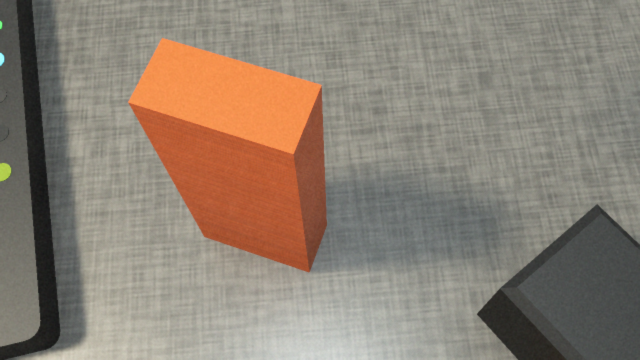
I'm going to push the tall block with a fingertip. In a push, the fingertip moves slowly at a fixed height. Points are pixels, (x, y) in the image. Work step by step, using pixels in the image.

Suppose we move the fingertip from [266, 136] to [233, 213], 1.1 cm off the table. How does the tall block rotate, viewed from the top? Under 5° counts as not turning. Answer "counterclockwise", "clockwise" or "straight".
Center of mass: [249, 177]
Looking along the push, its line passes 1.1 cm right of the center of mass.
Pushing on the right turns it counterclockwise.
Answer: counterclockwise
